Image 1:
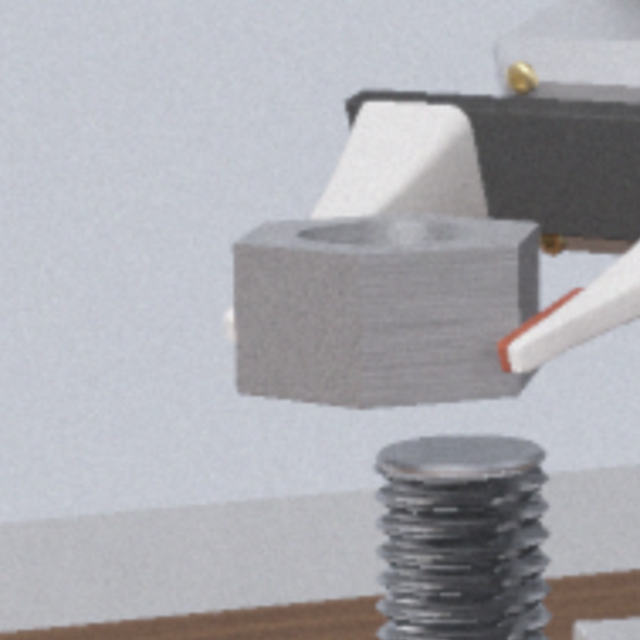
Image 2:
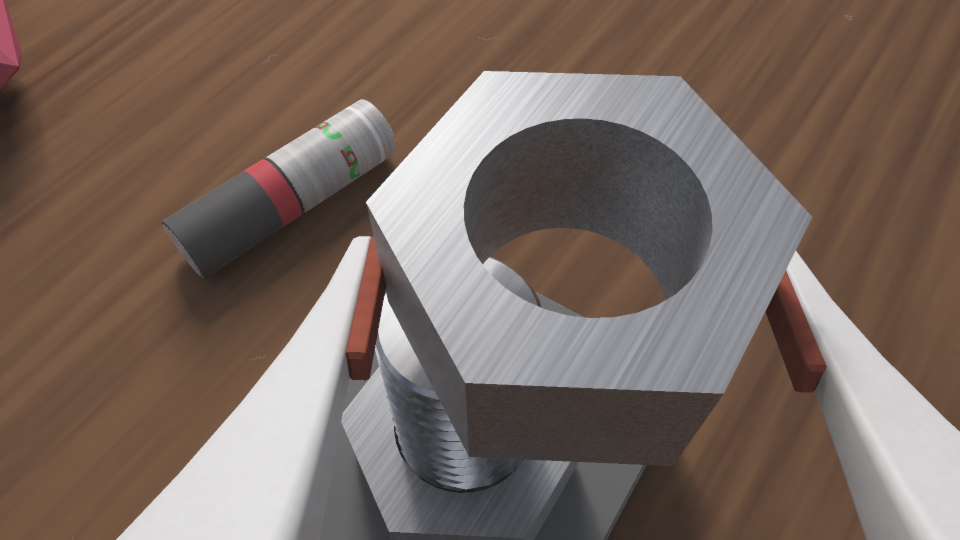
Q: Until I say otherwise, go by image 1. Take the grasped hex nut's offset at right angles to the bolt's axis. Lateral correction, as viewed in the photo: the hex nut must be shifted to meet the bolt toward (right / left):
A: Right
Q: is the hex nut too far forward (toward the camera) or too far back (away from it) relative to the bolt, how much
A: too far back, 10 mm
